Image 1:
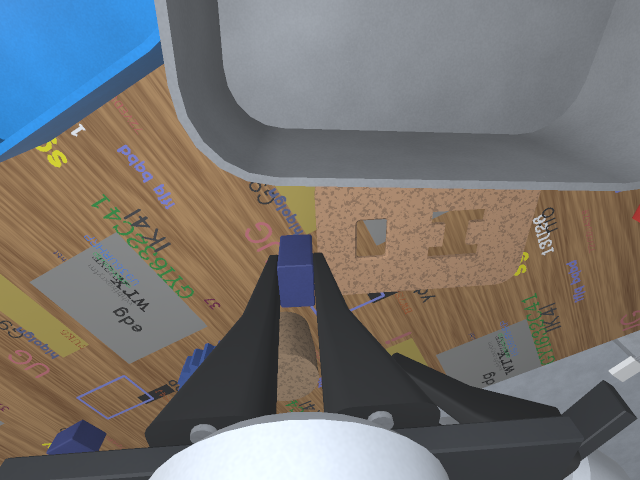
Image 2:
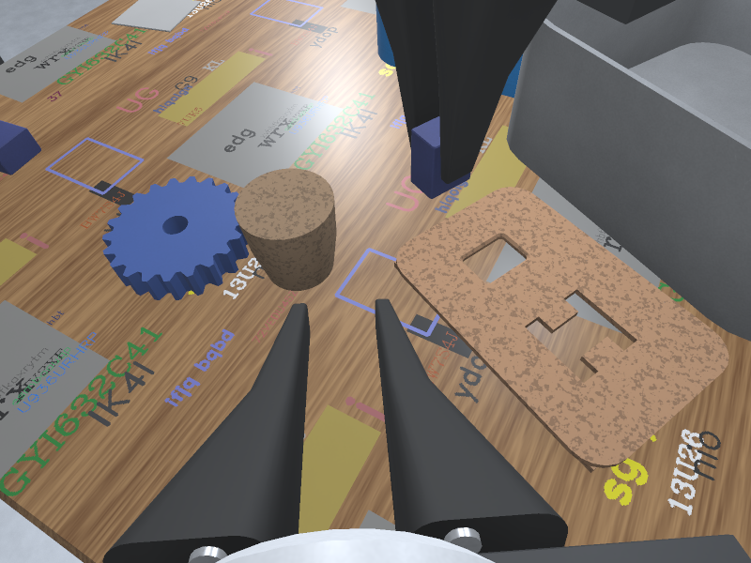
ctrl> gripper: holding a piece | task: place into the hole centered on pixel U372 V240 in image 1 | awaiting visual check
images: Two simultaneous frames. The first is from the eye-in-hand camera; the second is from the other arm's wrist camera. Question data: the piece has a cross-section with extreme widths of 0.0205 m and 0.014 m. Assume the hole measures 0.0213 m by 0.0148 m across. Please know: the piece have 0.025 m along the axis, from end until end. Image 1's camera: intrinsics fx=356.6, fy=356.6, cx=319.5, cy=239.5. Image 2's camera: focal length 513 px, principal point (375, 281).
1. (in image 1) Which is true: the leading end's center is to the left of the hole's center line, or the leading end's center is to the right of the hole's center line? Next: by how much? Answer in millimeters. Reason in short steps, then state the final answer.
Leading end at (297, 254), hole at (372, 240)
Gap along the axis ≈ 12.1 mm
Pushed straight in, it lands at (297, 240)
Its miss has a component of 73.8 px left
Scale that way ≈ 2.04 px/mm
Offset = 73.8 / 2.04 = 36.2 mm
Final answer: left, 36.2 mm
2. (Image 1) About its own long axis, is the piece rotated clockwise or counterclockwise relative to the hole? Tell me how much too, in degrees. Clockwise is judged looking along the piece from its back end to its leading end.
clockwise, 1°
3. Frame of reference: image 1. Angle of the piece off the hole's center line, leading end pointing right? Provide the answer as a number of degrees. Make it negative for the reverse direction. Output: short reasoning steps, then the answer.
Leading end at (297, 254)
20 mm back along its center line: (296, 279)
If it were straight, that would be at (297, 279)
The difference has a component of 0.4 px left
At about 2.44 px/mm, that's 0.4 / 2.44 = 0.2 mm
Its back end leans asin(0.2 / 20) = 1° that way, so its leading end points right
Final answer: 1
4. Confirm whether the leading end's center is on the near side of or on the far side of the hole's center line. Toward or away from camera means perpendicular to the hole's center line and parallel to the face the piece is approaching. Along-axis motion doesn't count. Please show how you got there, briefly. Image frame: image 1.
Image 1: leading end at (297, 254), hole at (372, 240)
Image 2: leading end at (440, 180), hole at (495, 257)
Let g be the gap along the axis, d the offset away from image 1's camera, and s the offset to the right in image 1
s ≈ -36.1 mm
In image 1 it looks -5.6 mm out along the axis: 0.53 g + 0.83 d + 0.16 s = -5.6
In image 2 it looks 26.1 mm out along the axis: 0.64 g - 0.67 d - 0.37 s = 26.1
Solving: g = 12.1 mm, d = -7.5 mm
Final answer: near side
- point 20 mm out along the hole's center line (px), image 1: (380, 262)
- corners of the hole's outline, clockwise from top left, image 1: (357, 221), (388, 219), (385, 257), (356, 259)
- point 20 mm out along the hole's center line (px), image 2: (503, 222)
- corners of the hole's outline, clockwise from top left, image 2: (461, 258), (501, 233), (528, 256), (487, 283)
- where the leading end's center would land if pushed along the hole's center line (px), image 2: (438, 201)
